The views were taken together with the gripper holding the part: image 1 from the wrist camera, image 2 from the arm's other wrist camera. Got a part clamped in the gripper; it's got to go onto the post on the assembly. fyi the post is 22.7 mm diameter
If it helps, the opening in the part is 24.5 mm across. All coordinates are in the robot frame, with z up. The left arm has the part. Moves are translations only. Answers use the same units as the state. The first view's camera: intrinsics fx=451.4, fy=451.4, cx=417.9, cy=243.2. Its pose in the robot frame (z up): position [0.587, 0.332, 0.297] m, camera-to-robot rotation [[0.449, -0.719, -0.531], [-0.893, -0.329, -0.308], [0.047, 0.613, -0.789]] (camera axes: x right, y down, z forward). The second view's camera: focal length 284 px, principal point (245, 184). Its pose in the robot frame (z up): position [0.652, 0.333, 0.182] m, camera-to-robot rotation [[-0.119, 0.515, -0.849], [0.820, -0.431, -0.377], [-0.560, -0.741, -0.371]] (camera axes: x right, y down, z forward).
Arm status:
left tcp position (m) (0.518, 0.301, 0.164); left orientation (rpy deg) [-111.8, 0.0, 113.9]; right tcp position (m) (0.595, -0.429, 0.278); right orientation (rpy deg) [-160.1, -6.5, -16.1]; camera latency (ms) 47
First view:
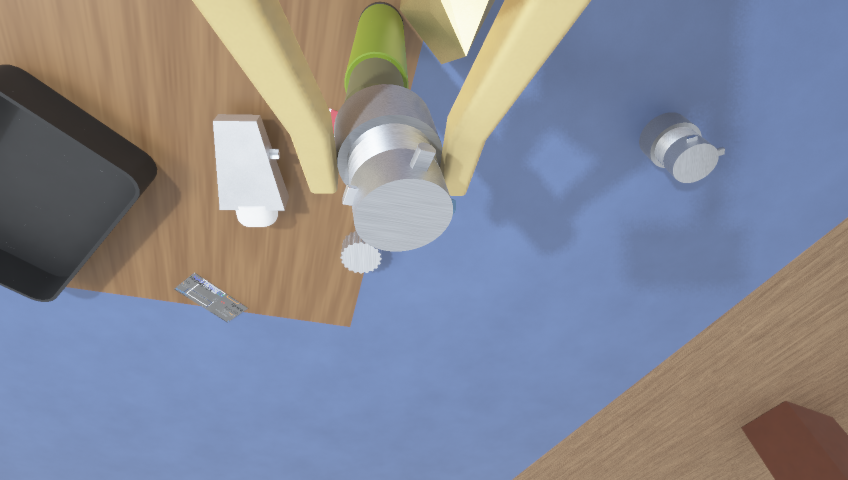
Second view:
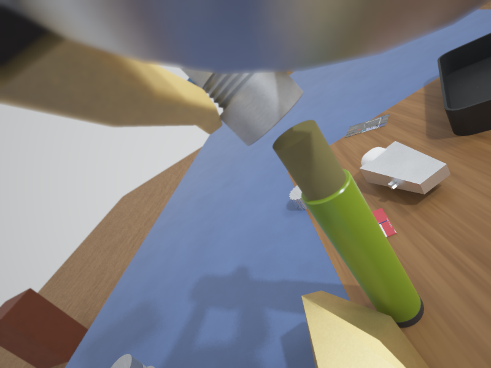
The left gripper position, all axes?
(0.518, 0.301, 0.164)
